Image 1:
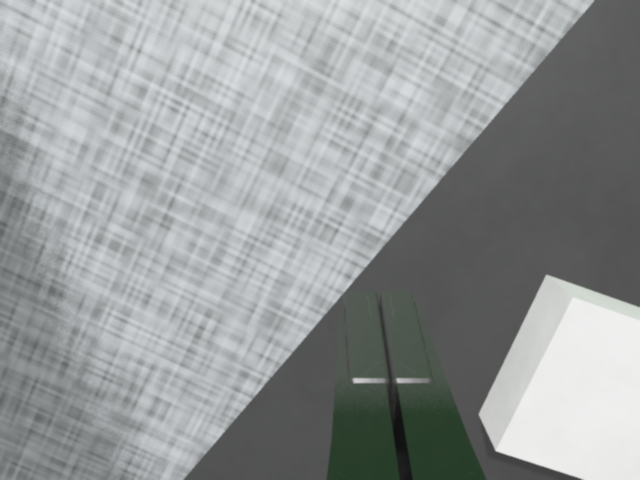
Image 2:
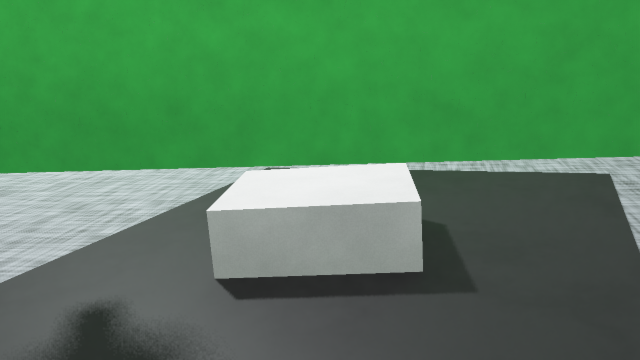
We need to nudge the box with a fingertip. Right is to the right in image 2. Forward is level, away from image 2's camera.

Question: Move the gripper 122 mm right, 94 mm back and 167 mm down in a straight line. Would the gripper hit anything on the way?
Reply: Yes
